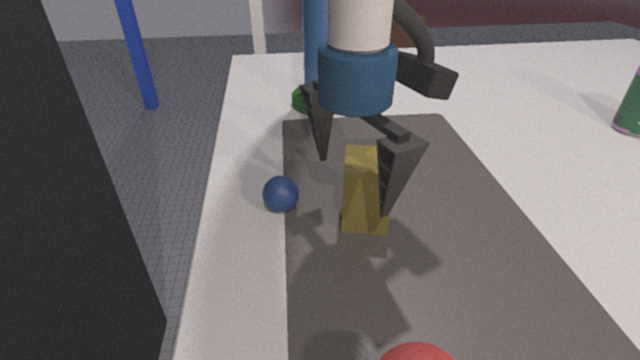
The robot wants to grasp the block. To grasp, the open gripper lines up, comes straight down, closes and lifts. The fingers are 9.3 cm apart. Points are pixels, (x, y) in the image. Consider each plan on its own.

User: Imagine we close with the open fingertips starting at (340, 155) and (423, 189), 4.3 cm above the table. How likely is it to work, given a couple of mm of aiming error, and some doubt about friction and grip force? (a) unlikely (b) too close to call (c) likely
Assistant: a

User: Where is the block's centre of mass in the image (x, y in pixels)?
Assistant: (366, 189)

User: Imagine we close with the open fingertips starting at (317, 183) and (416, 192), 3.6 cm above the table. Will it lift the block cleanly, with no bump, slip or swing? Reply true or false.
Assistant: true

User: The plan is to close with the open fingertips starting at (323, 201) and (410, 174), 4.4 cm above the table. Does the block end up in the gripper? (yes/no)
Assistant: yes

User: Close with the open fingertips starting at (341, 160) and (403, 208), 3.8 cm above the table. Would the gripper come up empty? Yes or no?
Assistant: No

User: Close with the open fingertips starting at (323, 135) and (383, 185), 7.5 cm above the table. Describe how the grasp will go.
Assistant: The fingers miss it, and close on air.

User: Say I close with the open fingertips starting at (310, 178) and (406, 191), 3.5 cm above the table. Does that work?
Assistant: Yes

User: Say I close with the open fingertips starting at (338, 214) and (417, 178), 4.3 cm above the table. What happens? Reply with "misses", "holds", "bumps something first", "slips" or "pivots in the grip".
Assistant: slips

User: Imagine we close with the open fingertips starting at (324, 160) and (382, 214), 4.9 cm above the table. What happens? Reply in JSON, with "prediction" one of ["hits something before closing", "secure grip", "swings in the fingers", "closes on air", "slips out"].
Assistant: {"prediction": "slips out"}

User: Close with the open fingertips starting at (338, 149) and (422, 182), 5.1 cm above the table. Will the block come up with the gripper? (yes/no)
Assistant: no
